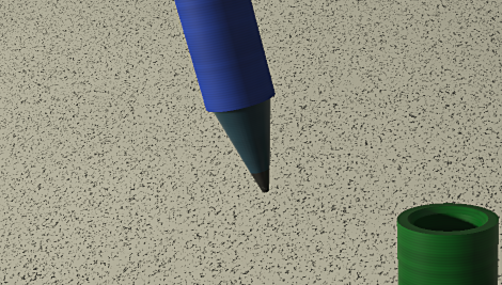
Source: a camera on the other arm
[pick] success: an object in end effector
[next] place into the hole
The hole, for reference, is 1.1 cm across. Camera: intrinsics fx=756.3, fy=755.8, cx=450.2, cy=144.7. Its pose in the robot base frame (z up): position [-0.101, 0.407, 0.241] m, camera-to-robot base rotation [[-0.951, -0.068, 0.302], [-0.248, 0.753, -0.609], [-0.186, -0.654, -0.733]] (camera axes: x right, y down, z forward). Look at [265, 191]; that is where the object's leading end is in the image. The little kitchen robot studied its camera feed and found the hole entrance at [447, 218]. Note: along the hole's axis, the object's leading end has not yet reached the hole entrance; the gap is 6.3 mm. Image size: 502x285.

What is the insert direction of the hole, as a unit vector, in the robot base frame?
[0.00, 0.60, -0.80]
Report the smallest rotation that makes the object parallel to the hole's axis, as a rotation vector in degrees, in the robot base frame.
[8, -6, -5]
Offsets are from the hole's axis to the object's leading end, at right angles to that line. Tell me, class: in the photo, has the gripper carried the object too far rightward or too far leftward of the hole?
It has carried it too far leftward.
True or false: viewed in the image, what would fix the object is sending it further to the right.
True
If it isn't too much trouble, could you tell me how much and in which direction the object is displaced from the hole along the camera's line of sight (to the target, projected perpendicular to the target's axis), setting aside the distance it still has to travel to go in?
3.2 mm toward the camera
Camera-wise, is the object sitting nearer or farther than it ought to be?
nearer
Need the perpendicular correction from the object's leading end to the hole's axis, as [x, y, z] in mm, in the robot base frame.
[-23.8, -11.8, -8.8]
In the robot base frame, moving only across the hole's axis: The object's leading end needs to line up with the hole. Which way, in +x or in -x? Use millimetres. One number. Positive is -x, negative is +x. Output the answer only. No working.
+23.8
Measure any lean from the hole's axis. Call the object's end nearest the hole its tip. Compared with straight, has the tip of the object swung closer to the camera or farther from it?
farther
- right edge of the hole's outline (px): [481, 216]
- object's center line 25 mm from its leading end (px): [220, 27]
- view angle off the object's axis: 71.9 degrees
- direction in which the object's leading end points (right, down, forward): [0.18, 0.94, 0.31]
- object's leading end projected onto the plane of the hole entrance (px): [268, 231]
